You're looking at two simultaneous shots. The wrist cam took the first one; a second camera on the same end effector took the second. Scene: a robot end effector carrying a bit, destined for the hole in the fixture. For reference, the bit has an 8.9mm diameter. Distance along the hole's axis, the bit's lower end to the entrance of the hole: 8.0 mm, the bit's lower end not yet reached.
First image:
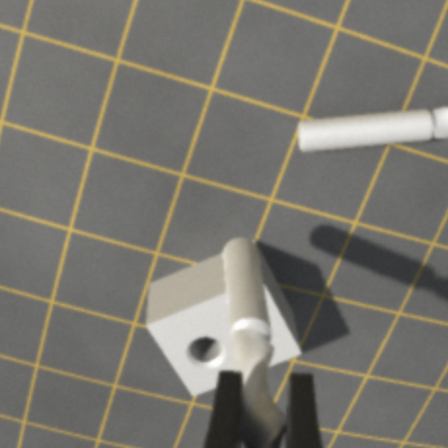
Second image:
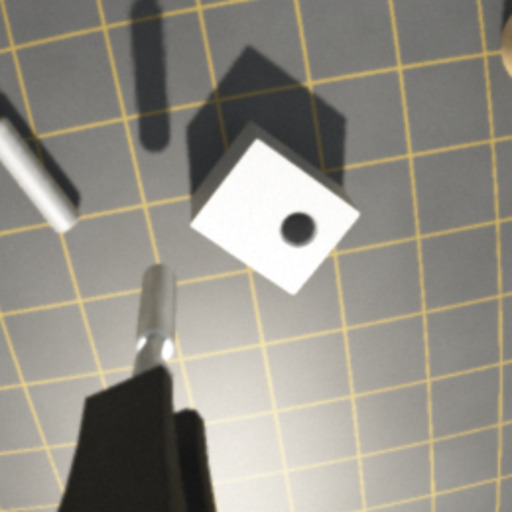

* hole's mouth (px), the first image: (206, 352)
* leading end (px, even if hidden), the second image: (159, 278)
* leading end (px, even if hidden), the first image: (240, 251)
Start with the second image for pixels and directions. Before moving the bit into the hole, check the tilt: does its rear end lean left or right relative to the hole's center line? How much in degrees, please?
0.0°
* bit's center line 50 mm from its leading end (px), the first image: (256, 374)
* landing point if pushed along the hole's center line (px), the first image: (238, 236)
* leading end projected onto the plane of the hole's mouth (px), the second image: (160, 265)
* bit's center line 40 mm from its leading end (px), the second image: (154, 354)
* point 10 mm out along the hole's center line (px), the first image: (207, 373)
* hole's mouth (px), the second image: (298, 229)
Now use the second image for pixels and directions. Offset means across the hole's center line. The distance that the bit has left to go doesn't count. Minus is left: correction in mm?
38.8 mm
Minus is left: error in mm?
-38.8 mm
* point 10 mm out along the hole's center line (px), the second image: (304, 243)
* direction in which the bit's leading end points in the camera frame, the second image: [-0.02, -0.35, 0.93]
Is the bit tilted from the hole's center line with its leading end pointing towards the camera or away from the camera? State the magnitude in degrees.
0.0°
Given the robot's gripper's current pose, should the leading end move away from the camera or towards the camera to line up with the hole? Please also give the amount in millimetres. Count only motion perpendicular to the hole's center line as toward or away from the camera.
towards, 4.7 mm
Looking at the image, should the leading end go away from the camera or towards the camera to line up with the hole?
towards
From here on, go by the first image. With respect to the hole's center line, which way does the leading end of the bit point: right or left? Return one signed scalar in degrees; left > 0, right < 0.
0.0
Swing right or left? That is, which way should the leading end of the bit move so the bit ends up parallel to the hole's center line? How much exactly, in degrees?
0.0°
